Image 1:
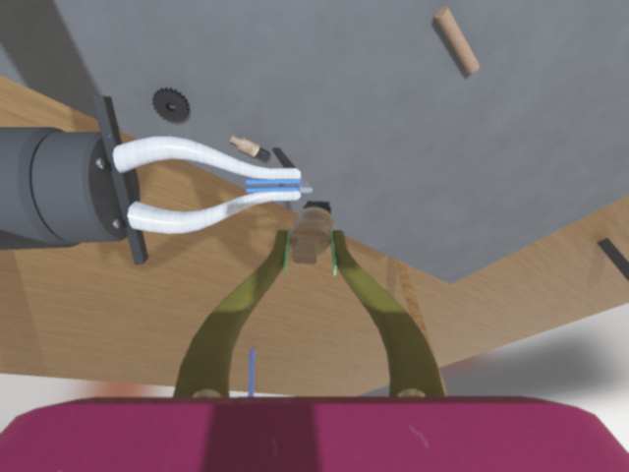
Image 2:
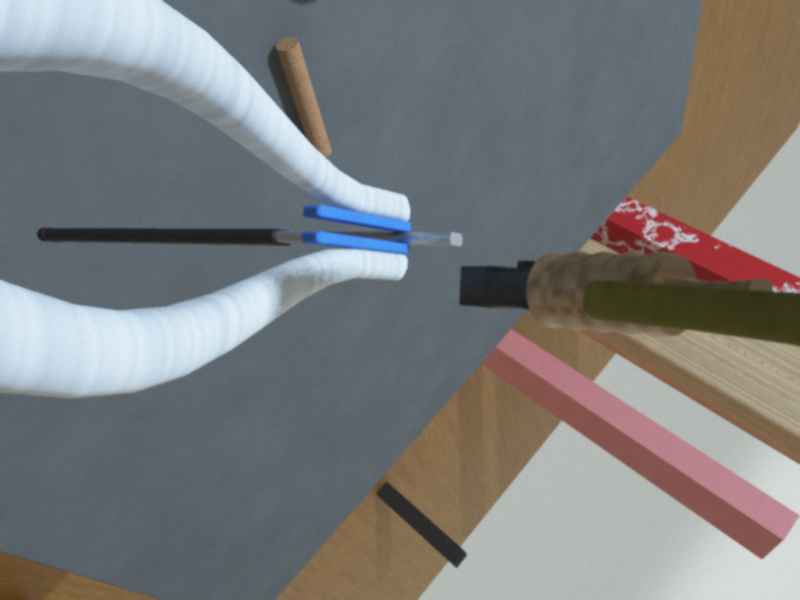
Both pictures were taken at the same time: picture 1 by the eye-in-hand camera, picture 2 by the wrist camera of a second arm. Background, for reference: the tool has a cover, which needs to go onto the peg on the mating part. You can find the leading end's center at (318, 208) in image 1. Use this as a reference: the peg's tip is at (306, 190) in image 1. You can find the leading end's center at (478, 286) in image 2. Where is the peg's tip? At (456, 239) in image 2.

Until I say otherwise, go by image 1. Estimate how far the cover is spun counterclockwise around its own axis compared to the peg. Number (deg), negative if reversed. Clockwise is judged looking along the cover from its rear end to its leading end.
+1

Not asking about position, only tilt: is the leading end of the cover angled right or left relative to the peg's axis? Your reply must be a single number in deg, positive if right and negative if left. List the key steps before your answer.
Leading end at (318, 208)
50 mm back along its center line: (307, 245)
If it were straight, that would be at (344, 244)
The difference has a component of 35.7 px left
At about 2.15 px/mm, that's 35.7 / 2.15 = 16.6 mm
Its rear end leans asin(16.6 / 50) = 19° that way, so its leading end points right
Final answer: +19

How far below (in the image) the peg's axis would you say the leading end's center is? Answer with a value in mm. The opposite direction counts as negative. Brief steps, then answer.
Leading end at (318, 208), peg at (306, 190)
Gap along the axis ≈ 3.3 mm
Pushed straight on, it lands at (316, 206)
Its miss has a component of 16.8 px down in the image
Scale that way ≈ 1.61 px/mm
Offset = 16.8 / 1.61 = 10.4 mm
Final answer: +10.4
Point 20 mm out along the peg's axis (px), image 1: (314, 200)
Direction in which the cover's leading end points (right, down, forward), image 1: [0.11, -0.41, 0.90]
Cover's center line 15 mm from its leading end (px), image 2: (531, 288)
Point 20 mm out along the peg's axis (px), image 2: (543, 240)
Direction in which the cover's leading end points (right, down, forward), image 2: [-0.67, -0.04, 0.74]
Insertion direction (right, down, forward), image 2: [-0.88, -0.05, 0.48]
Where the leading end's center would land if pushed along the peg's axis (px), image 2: (464, 285)

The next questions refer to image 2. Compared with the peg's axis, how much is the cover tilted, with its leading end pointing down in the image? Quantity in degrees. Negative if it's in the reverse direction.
+1
